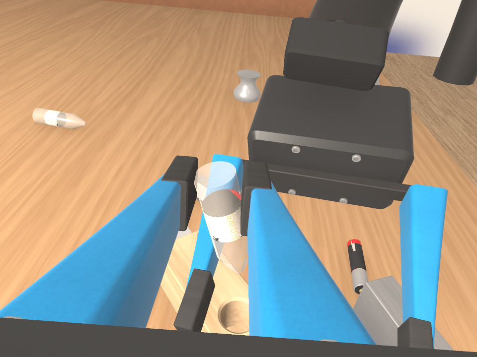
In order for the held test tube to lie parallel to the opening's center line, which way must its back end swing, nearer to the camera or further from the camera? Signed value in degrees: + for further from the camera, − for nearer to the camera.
3

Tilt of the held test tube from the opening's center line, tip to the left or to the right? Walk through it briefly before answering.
Tip at (239, 270)
50 mm back along its center line: (219, 192)
If it were straight, that would be at (248, 189)
The difference has a component of 29.1 px to the left
At about 2.47 px/mm, that's 29.1 / 2.47 = 11.8 mm
Its back end leans asin(11.8 / 50) = 14° that way, so its tip points to the right
Answer: right

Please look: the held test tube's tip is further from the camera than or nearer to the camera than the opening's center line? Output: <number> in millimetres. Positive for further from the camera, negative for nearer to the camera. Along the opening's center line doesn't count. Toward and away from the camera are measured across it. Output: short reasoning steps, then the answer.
Tip at (239, 270), opening at (238, 314)
Gap along the axis ≈ 29.3 mm
Pushed straight in, it lands at (235, 305)
Its miss has a component of 8.6 px further from the camera
Scale that way ≈ 1.67 px/mm
Offset = 8.6 / 1.67 = 5.1 mm
Answer: 5.1
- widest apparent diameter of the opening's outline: 36 px
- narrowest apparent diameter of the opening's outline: 32 px
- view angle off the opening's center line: 33 deg
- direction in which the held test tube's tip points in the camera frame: [0.17, 0.78, 0.60]
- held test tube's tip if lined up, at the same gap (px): (242, 279)
